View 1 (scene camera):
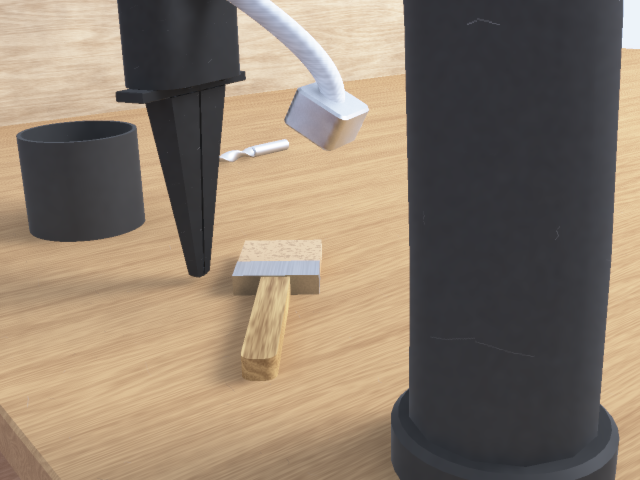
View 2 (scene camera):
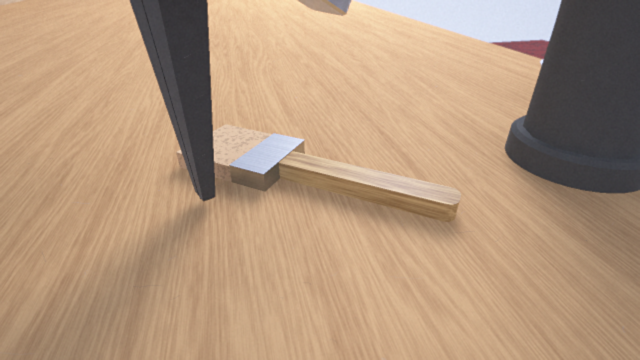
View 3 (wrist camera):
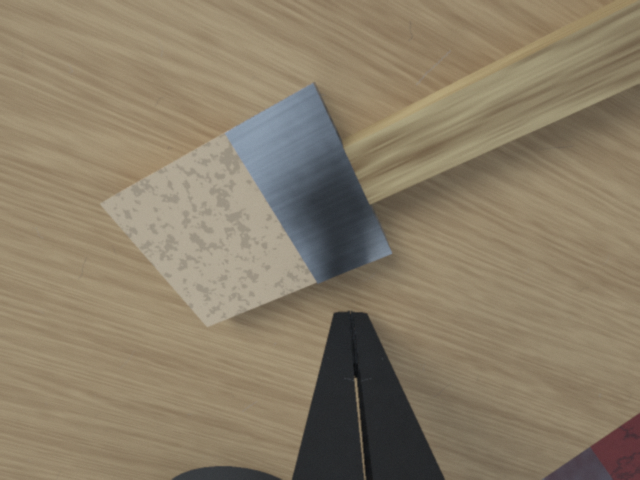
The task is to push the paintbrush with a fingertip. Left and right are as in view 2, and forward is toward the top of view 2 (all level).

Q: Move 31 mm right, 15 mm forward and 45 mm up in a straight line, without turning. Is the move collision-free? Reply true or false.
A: true
